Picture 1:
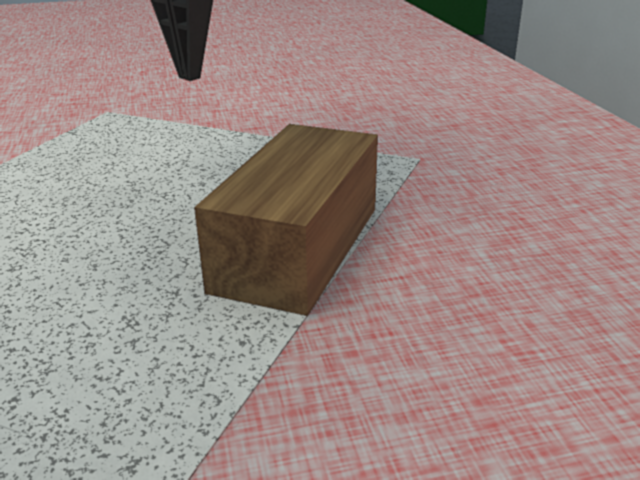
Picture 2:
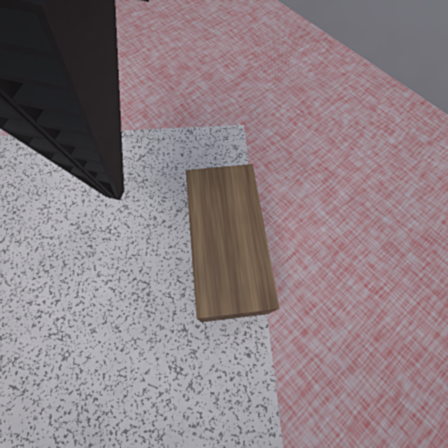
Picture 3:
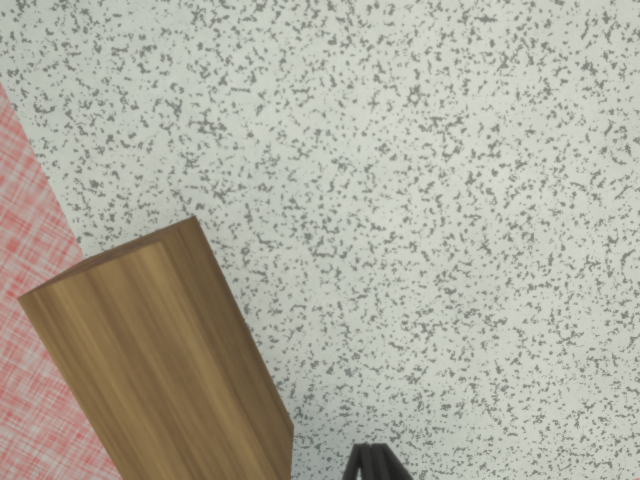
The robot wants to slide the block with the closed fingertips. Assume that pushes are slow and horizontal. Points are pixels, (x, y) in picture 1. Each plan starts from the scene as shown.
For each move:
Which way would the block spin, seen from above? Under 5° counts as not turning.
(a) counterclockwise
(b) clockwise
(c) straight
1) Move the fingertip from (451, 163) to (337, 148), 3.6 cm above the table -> a
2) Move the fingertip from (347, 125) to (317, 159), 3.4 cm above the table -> c
